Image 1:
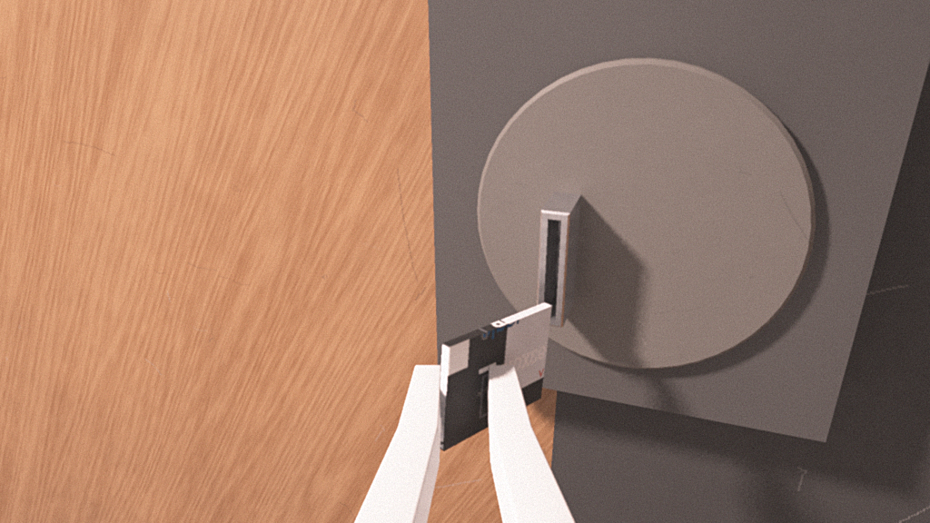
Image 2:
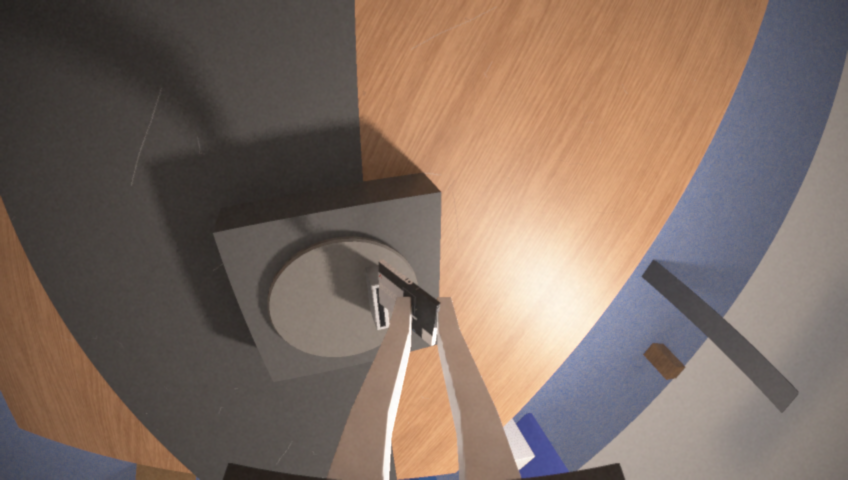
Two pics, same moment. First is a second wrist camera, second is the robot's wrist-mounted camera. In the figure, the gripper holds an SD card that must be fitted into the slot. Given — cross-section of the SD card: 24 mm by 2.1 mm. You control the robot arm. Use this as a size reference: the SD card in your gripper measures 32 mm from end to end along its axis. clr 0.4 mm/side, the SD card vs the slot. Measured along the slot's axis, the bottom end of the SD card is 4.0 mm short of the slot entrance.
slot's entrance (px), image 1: (551, 271)
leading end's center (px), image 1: (543, 351)
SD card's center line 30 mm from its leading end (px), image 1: (449, 395)
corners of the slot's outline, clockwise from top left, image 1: (547, 218), (561, 220), (555, 320), (542, 318)
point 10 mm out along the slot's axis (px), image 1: (541, 290)
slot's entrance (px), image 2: (381, 308)
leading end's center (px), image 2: (380, 281)
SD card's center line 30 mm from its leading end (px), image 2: (432, 322)
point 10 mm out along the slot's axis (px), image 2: (386, 322)
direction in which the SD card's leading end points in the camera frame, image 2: [-0.71, -0.46, 0.54]
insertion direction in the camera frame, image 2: [-0.33, -0.51, 0.79]
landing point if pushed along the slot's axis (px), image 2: (378, 275)
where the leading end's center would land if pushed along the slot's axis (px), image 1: (547, 342)

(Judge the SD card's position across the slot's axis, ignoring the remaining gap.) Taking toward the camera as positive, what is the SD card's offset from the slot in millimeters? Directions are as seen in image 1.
-18 mm

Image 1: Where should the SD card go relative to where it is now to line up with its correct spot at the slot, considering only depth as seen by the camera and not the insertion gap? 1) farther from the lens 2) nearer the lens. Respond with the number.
2

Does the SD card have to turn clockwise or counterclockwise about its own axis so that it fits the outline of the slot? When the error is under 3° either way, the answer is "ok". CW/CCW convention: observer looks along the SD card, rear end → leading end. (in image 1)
ok

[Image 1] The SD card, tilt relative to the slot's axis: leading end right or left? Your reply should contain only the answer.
right
